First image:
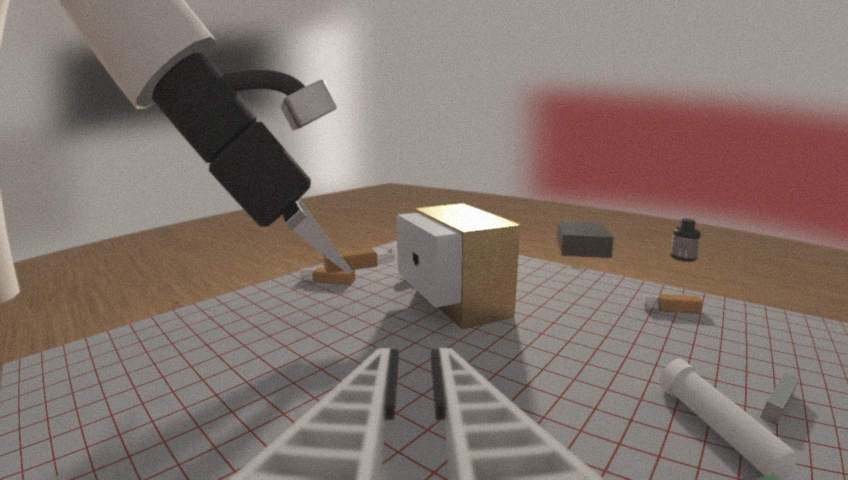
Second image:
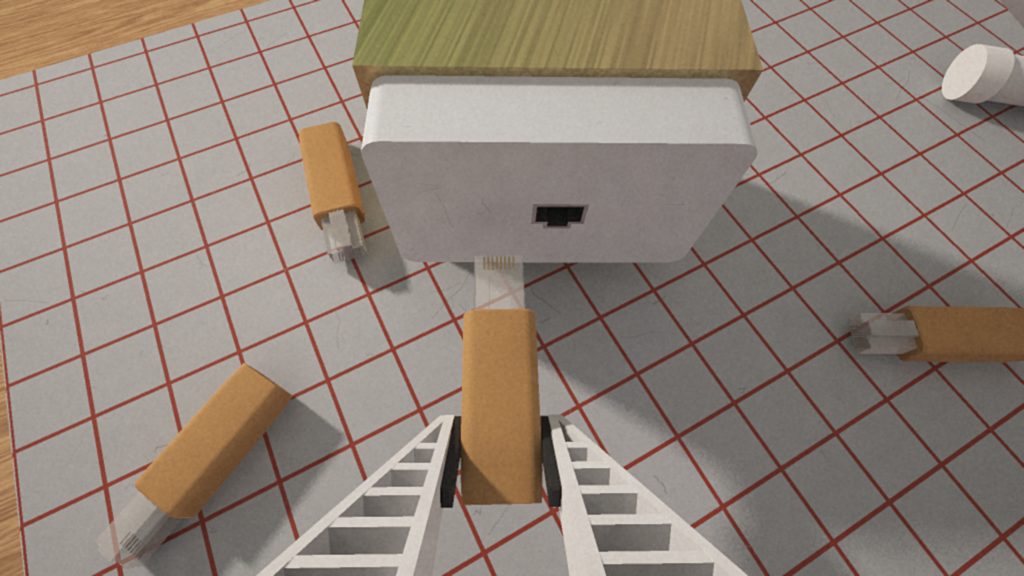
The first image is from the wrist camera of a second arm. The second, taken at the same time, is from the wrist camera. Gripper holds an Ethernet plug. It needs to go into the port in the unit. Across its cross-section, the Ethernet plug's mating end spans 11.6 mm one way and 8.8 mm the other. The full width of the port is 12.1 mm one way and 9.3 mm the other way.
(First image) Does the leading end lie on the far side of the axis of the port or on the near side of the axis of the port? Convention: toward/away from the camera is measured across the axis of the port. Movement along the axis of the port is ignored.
far side
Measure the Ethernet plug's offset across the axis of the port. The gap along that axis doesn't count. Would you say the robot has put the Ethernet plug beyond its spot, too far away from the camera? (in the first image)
Yes
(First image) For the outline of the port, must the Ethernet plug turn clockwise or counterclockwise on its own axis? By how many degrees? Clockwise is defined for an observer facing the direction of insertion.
0°
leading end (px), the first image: [392, 255]
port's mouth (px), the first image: [415, 258]
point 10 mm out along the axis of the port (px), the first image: [403, 260]
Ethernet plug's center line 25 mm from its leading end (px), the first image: [362, 259]
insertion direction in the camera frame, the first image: [0.92, -0.11, 0.36]
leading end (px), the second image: [498, 261]
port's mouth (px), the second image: [559, 214]
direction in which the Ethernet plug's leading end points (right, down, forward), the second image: [-0.02, -0.91, 0.42]
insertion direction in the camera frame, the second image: [-0.01, -0.91, 0.42]
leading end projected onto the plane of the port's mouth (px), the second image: [499, 213]
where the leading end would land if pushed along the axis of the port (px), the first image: [408, 252]
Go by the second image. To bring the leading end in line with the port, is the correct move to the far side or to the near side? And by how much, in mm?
1.2 mm to the far side
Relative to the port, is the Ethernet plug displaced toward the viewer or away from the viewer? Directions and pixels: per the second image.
Toward the viewer
